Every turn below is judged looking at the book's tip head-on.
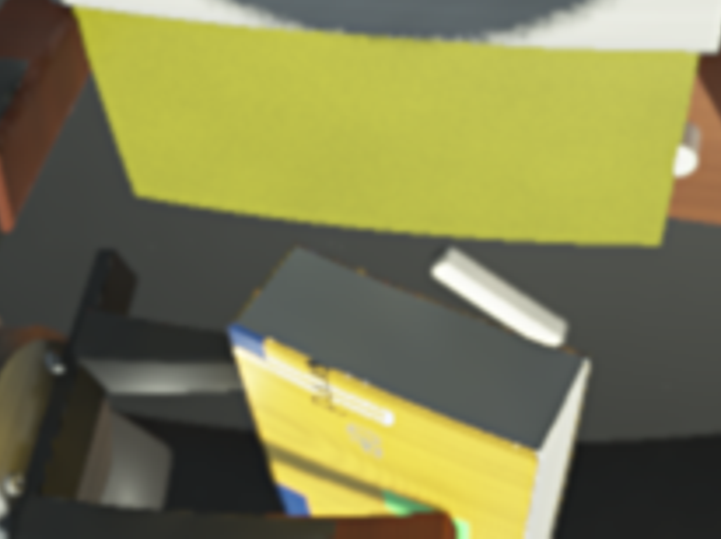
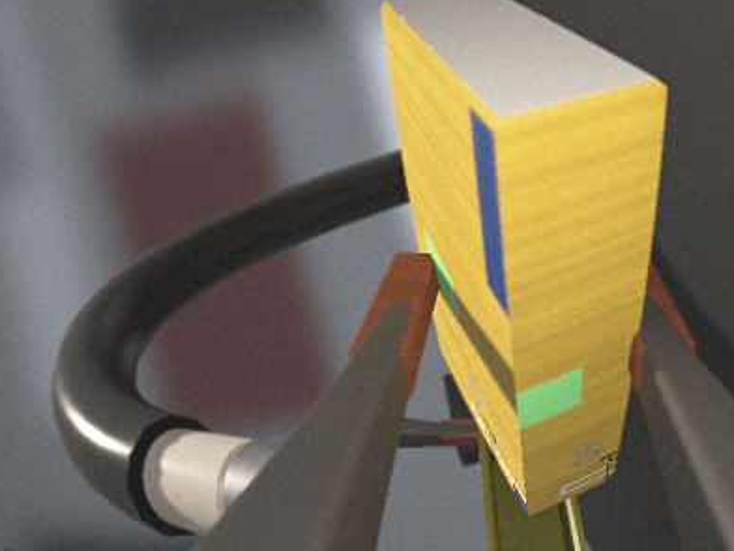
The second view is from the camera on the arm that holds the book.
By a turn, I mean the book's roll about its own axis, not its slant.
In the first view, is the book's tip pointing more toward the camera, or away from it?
Toward
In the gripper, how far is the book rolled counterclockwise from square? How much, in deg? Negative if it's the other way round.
-24
